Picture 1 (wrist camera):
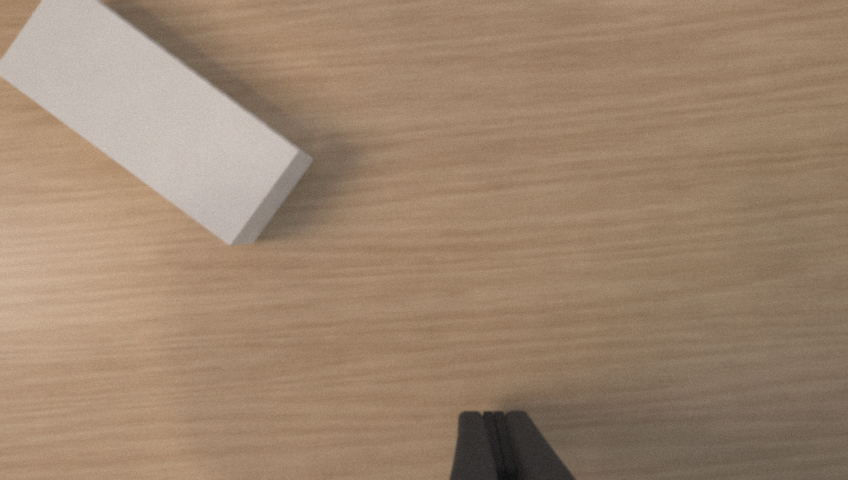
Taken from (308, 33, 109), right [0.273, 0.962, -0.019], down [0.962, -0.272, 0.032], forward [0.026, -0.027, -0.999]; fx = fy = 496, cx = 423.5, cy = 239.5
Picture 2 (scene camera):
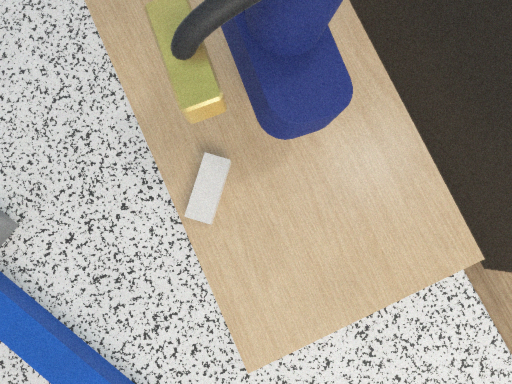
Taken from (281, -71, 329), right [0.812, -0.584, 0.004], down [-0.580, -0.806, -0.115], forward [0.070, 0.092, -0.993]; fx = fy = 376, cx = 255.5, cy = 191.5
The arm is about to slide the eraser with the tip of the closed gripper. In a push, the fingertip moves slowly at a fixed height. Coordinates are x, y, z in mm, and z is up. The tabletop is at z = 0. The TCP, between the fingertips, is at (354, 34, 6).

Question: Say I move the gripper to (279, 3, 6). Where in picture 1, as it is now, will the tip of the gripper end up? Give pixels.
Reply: (253, 125)

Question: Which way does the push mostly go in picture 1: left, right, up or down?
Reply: up

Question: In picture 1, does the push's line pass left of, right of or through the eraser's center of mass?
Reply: Right of it

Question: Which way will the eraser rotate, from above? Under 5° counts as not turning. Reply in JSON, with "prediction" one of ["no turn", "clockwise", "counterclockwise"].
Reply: {"prediction": "counterclockwise"}
